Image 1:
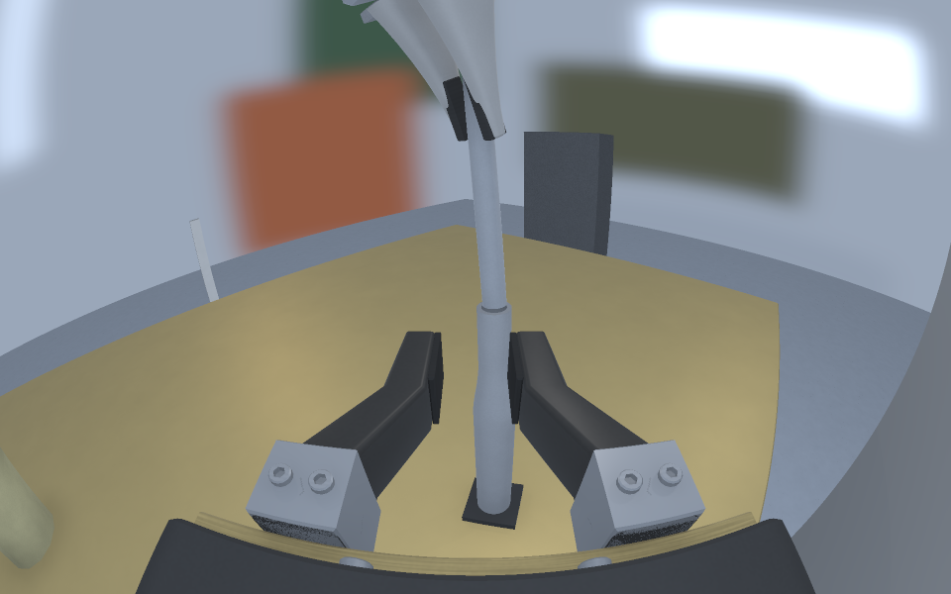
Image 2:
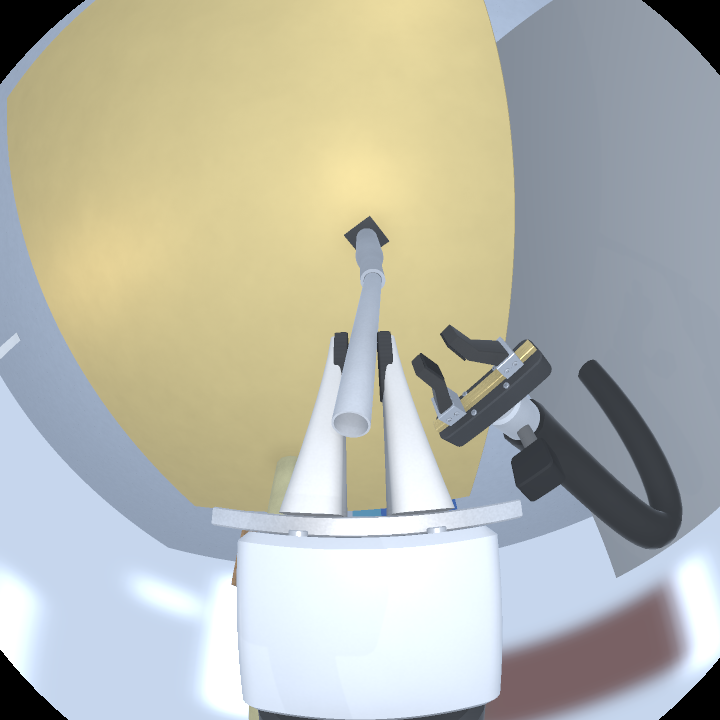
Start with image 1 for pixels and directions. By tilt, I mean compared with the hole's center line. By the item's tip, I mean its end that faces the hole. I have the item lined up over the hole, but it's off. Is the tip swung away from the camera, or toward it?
Toward the camera.

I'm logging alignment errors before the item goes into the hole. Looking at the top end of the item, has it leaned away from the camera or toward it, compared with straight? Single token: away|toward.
away

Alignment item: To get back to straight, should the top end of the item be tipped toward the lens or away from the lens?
The top end should be tipped 4° toward the lens.

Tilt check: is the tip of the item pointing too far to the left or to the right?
right

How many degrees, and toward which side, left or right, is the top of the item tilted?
3 degrees, left
